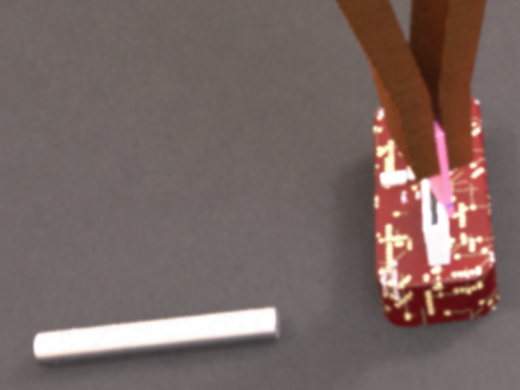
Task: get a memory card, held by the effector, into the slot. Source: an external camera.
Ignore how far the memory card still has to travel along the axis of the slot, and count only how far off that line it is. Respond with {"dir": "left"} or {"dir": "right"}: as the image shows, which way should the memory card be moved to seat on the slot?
{"dir": "left"}

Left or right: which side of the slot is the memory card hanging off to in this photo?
right

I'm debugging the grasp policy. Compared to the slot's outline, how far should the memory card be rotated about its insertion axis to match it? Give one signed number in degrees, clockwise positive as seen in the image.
19°
